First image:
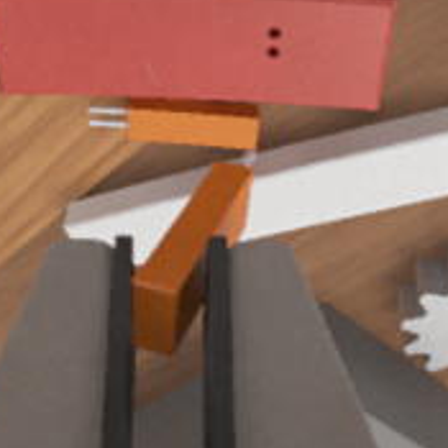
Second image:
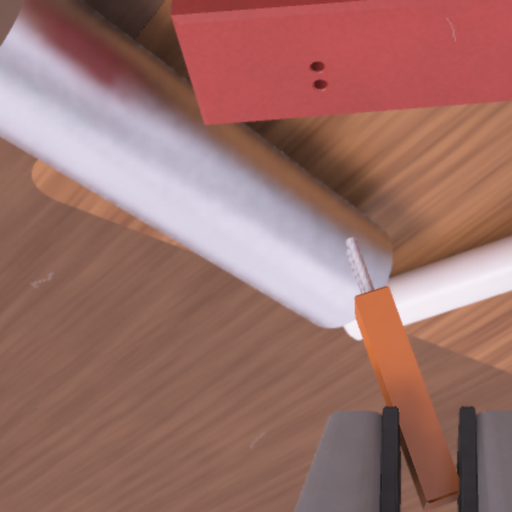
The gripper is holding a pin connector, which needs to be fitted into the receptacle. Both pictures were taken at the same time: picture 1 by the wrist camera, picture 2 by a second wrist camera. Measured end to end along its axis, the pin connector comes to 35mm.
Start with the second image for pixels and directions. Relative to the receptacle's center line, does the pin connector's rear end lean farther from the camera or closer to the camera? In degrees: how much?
farther, 14 deg
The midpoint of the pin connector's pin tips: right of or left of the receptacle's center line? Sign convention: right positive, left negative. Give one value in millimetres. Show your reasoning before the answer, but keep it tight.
Tip at (350, 244), receptacle at (319, 76)
Gap along the axis ≈ 29.5 mm
Pushed straight in, it lands at (341, 76)
Its miss has a component of 22.3 px right
Scale that way ≈ 7.05 px/mm
Offset = 22.3 / 7.05 = 3.2 mm
=> 3.2
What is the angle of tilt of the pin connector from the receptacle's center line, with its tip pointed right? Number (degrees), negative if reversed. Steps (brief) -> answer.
Tip at (350, 244)
30 mm back along its center line: (429, 463)
If it were straight, that would be at (363, 458)
The difference has a component of 68.9 px right
At about 8.49 px/mm, that's 68.9 / 8.49 = 8.1 mm
Its rear end leans asin(8.1 / 30) = 16° that way, so its tip points left
=> -16
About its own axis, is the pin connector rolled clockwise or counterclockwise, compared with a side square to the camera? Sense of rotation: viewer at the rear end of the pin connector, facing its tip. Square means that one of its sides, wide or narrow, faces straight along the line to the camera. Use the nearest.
clockwise
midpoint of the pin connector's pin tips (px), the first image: (250, 165)
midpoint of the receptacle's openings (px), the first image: (273, 43)
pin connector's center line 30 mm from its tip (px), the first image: (169, 292)
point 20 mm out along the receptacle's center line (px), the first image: (274, 122)
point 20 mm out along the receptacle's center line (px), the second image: (323, 187)
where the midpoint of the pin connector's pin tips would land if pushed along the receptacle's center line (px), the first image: (253, 40)
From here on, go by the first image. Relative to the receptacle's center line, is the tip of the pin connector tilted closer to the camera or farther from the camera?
farther
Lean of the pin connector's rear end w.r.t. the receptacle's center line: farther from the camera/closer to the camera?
closer
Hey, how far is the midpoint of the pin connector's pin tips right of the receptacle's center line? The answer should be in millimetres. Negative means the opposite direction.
-3.1
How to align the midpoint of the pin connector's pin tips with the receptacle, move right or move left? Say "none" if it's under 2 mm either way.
right
